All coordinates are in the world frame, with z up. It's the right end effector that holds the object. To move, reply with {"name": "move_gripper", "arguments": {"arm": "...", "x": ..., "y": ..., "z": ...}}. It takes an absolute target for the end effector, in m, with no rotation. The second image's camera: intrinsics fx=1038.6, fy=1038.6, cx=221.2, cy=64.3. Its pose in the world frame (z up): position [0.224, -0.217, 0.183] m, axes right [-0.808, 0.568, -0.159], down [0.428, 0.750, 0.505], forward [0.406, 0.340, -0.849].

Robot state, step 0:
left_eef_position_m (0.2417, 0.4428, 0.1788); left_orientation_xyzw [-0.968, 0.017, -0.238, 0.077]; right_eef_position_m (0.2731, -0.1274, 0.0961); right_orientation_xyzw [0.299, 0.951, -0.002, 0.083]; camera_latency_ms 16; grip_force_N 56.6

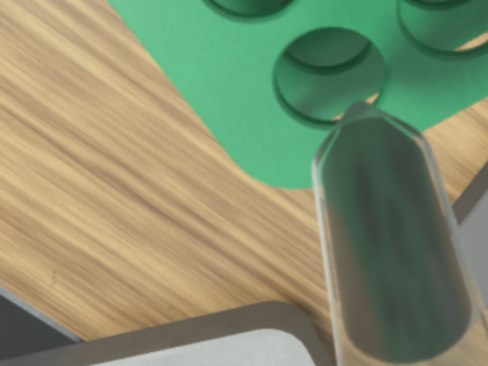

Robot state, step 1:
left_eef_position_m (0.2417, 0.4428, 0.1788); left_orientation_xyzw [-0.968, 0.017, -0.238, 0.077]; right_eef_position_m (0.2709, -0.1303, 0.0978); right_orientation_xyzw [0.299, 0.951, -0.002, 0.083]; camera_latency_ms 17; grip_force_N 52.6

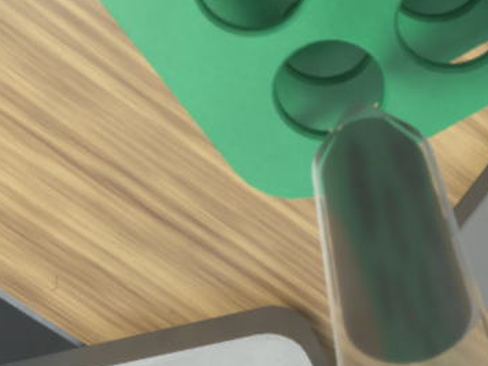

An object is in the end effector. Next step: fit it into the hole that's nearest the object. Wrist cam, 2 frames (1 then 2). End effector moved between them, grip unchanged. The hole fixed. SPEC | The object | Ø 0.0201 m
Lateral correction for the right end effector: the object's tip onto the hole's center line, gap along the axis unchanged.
{"name": "move_gripper", "arguments": {"arm": "right", "x": 0.2755, "y": -0.1319, "z": 0.0985}}
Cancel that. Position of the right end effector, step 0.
(0.2731, -0.1274, 0.0961)
